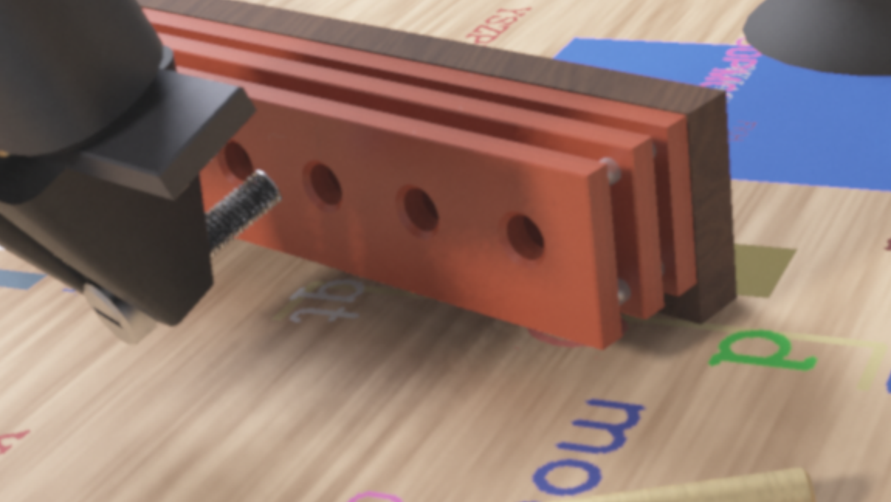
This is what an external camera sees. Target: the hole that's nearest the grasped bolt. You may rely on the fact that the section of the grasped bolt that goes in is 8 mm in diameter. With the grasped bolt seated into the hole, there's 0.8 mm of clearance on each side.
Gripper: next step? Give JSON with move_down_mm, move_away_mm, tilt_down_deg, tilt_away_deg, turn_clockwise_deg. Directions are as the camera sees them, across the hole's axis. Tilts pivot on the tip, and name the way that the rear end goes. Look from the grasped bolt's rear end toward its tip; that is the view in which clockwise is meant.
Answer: {"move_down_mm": 5.1, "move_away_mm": 2.8, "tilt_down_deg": -12, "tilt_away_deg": -17, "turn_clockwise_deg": 0}
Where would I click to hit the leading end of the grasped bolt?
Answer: (269, 185)
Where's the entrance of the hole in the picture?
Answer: (322, 186)
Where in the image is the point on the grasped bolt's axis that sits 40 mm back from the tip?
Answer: (117, 309)
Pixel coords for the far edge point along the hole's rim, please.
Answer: (309, 192)
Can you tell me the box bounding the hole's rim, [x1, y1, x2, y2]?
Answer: [306, 165, 338, 207]
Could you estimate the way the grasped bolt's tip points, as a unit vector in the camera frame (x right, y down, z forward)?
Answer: [0.67, -0.62, 0.42]
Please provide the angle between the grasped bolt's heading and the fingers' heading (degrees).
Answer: 86 degrees
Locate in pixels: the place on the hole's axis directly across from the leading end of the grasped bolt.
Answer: (274, 211)
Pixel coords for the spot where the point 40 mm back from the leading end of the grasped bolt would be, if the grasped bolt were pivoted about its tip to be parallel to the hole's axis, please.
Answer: (114, 264)
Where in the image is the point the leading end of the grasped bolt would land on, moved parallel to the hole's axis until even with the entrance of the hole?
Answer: (317, 161)
